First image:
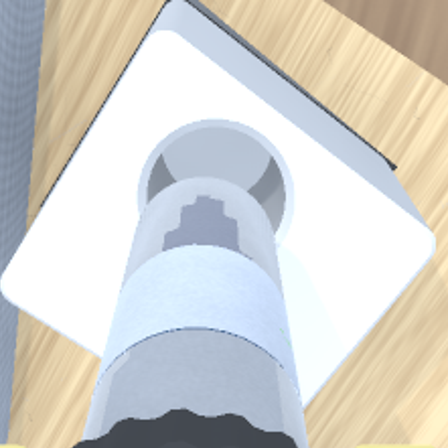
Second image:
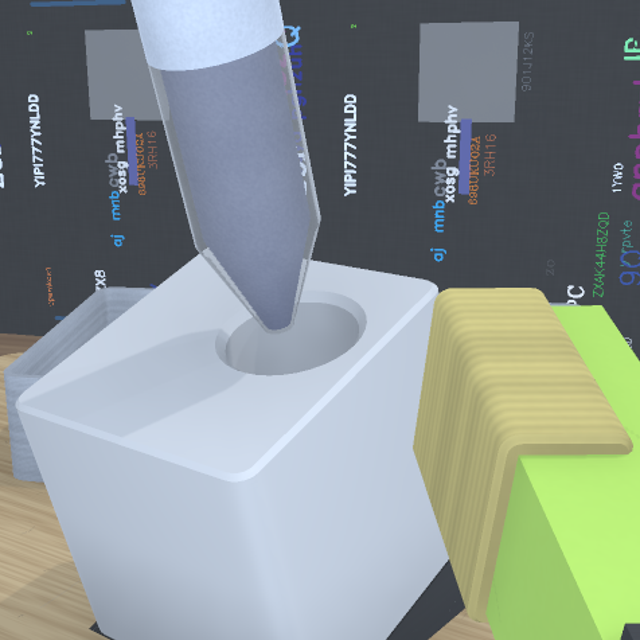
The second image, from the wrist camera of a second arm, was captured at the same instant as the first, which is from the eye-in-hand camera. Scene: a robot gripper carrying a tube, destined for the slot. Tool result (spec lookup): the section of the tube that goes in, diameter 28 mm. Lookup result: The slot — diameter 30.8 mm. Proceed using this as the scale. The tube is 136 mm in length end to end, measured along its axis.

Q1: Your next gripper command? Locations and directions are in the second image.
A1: Move the tube 2.2 mm right and 2.6 mm to the near side. Then guide it straight in.
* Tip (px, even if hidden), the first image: (206, 213)
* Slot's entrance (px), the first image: (216, 201)
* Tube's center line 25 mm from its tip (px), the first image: (204, 248)
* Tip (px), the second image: (278, 325)
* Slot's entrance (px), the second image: (289, 331)
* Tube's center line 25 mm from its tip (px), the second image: (257, 229)
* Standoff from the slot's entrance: 0.5 mm
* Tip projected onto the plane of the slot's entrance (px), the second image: (279, 327)
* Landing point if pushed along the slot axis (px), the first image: (206, 213)
